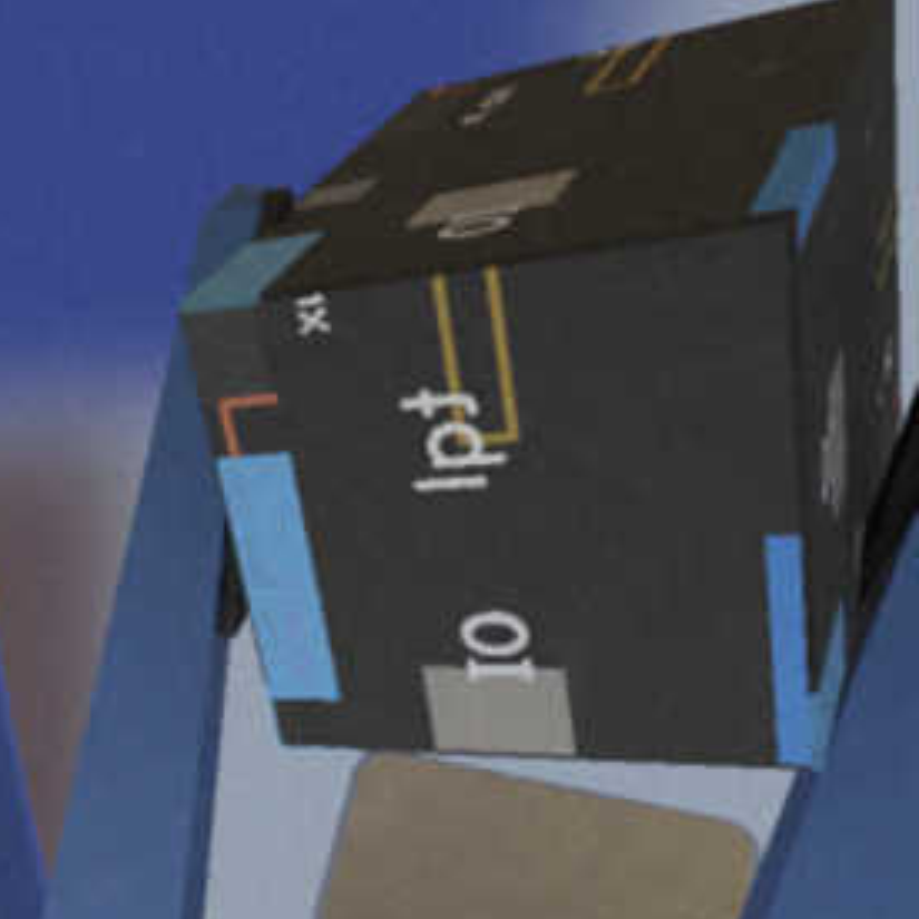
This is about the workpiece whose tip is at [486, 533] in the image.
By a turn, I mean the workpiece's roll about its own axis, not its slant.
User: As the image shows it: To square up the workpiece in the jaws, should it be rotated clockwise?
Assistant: yes
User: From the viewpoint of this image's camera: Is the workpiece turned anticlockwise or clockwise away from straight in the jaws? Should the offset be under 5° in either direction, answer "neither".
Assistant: anticlockwise
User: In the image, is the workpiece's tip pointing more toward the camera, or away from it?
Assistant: toward
